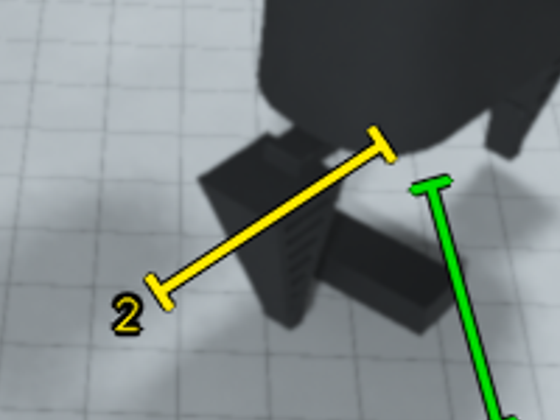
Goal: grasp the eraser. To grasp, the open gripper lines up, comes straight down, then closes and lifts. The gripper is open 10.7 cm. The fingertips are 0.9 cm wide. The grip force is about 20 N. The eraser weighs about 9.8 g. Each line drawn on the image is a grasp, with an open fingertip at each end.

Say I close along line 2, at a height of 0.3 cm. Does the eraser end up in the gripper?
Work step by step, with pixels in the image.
Open fingertips: (159, 292) and (382, 144)
Way in: clear.
Between the pads: nothing. They close 0.7 cm to the side of it.
Answer: No.
